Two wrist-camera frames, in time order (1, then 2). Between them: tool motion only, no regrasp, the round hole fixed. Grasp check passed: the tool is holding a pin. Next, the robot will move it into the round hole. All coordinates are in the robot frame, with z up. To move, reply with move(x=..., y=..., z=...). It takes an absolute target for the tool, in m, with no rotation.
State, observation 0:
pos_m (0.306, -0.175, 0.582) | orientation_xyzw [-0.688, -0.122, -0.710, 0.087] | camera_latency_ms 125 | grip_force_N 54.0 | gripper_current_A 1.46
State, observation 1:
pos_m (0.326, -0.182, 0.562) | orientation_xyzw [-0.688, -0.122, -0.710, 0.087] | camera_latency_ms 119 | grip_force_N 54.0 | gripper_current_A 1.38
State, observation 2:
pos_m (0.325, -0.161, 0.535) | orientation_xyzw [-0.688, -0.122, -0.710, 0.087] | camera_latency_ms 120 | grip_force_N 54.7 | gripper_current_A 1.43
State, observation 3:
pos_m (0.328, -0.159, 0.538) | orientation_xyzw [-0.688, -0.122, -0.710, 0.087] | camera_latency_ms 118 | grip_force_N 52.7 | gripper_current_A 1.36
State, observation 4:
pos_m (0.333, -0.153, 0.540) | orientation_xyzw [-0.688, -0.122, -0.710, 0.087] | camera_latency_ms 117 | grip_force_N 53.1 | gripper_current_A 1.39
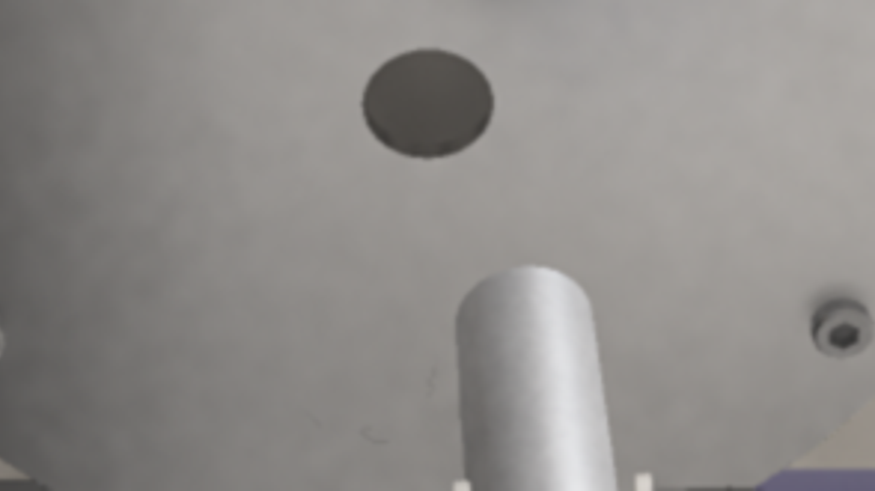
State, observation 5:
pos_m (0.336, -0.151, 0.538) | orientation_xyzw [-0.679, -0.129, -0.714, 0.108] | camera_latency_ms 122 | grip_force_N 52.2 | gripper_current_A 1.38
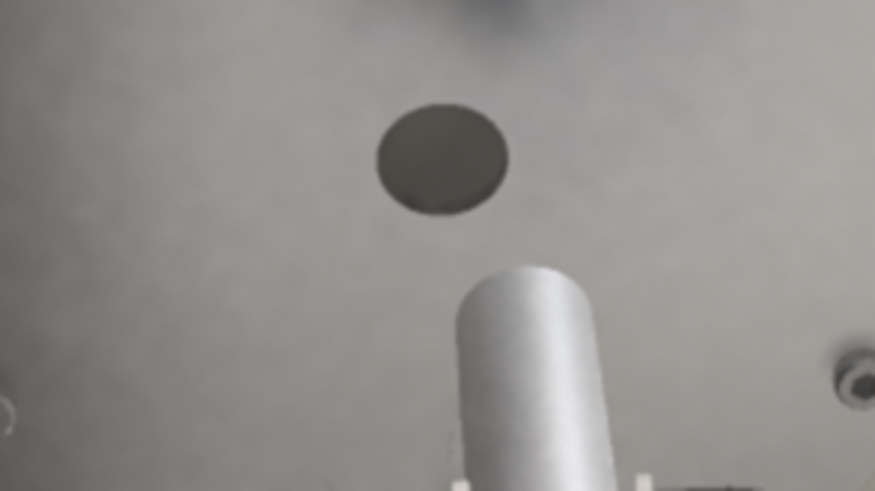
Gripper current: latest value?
1.38 A
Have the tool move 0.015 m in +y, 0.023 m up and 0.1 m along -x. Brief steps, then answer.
Now at (0.336, -0.151, 0.538)
Move by (-0.100, 0.015, 0.023)
x: 0.336 - 0.100 = 0.236
y: -0.151 + 0.015 = -0.136
z: 0.538 + 0.023 = 0.561
Answer: move(x=0.236, y=-0.136, z=0.561)
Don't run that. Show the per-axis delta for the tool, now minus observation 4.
(0.003, 0.002, -0.002)
